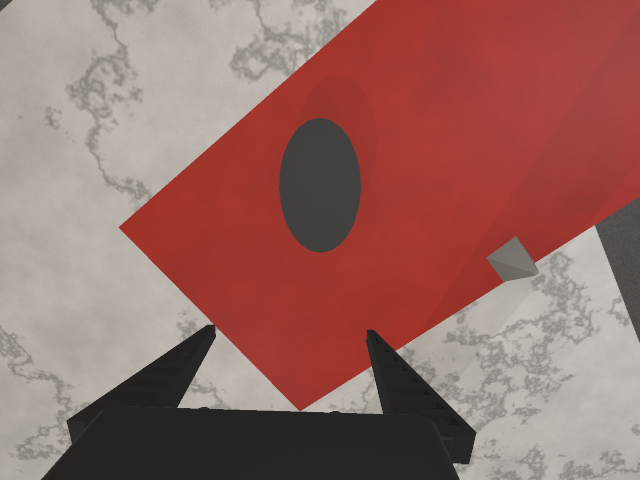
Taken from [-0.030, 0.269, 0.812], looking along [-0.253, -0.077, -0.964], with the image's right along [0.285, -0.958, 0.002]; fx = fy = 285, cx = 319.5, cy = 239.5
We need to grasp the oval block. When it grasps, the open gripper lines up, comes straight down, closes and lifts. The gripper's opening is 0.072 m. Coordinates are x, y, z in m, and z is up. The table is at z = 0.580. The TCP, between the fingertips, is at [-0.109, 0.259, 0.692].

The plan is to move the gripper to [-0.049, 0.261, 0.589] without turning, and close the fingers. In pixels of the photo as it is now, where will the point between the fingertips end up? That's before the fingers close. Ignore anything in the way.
[322, 189]

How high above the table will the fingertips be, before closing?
0.009 m

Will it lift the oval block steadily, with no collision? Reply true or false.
true
